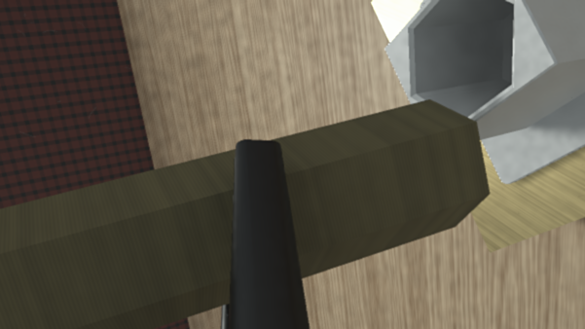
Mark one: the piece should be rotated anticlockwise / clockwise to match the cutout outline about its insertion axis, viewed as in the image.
clockwise
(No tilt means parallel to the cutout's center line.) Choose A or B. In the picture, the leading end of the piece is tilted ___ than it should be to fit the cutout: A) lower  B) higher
B
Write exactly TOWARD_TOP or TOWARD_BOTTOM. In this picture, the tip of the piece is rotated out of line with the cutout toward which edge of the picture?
TOWARD_TOP
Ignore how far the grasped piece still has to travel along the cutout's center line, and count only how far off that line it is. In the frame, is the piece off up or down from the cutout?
down
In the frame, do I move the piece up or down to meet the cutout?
up
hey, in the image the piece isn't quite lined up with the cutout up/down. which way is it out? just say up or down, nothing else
down
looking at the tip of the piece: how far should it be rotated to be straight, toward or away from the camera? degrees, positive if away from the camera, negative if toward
+11°
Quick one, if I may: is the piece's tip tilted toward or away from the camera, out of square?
Toward
